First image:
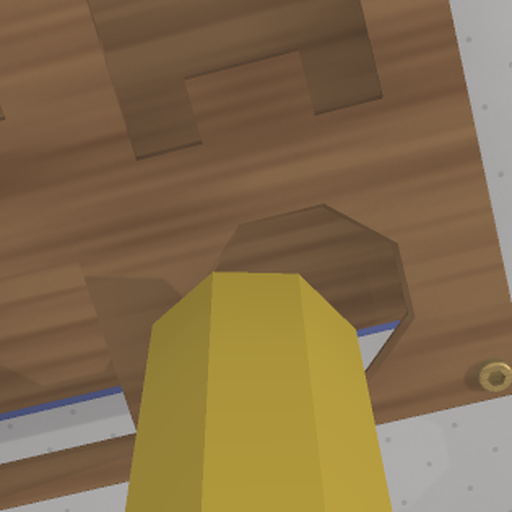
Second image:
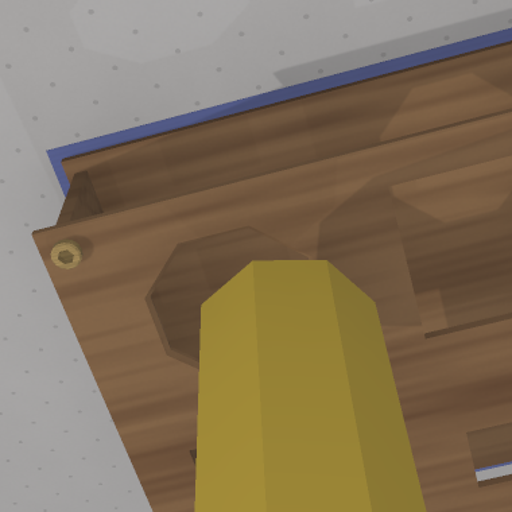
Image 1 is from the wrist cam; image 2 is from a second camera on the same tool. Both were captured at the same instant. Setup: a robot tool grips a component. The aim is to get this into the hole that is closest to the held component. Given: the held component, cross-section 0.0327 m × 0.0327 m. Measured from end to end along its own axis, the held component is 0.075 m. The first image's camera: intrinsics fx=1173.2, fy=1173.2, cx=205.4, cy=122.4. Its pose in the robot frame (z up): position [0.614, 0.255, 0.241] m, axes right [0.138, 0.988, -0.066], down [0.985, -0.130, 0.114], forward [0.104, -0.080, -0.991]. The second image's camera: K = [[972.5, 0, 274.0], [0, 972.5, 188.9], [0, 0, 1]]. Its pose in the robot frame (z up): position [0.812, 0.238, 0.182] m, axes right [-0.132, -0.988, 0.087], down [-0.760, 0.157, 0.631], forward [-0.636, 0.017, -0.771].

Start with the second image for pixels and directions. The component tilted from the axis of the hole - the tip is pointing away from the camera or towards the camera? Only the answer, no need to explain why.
Towards

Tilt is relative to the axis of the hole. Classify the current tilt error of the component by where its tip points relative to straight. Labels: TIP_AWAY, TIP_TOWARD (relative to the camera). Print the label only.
TIP_TOWARD

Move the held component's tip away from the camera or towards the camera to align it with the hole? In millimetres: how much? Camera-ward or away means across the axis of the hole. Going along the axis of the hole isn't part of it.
Away, 3 mm
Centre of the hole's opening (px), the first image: (306, 304)
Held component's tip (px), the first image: (253, 364)
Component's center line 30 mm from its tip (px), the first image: (255, 473)
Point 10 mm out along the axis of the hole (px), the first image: (310, 333)
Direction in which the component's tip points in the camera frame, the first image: [0.03, -0.31, 0.95]
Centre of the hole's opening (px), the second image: (238, 307)
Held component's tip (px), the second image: (287, 332)
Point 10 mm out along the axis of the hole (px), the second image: (237, 335)
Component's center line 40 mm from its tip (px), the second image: (303, 487)
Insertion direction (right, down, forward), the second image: [-0.03, -0.44, 0.90]
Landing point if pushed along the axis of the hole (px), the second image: (284, 292)
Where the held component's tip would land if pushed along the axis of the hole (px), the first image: (250, 321)
